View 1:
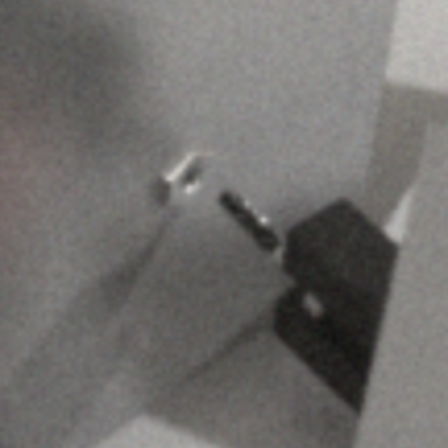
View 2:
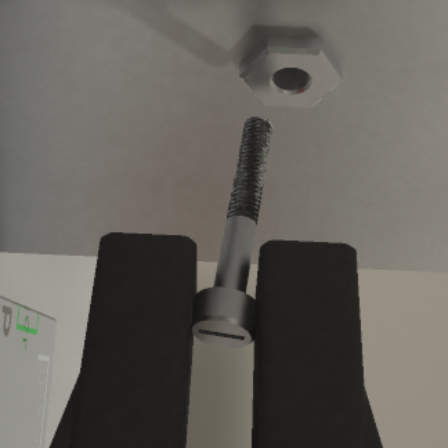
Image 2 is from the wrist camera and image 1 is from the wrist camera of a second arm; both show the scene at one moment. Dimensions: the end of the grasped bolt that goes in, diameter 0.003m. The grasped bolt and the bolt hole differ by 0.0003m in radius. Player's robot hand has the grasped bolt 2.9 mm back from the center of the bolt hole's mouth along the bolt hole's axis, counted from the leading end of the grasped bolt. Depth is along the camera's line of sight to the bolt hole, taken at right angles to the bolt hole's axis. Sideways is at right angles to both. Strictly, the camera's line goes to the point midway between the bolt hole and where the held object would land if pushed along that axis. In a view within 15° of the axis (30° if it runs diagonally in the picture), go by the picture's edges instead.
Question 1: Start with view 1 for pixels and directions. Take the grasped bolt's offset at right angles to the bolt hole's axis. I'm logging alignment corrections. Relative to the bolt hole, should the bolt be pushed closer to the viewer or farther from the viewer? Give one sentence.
It should be pushed closer to the viewer.

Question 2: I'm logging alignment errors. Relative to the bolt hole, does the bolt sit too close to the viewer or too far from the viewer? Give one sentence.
It sits too far from the viewer.

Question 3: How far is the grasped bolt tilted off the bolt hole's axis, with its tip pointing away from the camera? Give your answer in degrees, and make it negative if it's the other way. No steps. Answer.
-5

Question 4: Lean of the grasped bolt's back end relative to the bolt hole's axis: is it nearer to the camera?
no
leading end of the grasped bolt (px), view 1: (224, 193)
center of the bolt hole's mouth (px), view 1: (192, 179)
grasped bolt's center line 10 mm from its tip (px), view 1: (271, 242)
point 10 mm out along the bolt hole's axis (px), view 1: (241, 222)
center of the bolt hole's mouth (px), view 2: (290, 81)
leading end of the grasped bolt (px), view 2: (258, 125)
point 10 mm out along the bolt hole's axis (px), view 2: (290, 164)
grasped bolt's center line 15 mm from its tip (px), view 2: (235, 254)
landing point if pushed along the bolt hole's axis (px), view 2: (259, 102)
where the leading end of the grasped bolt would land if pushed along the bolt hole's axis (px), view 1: (210, 182)
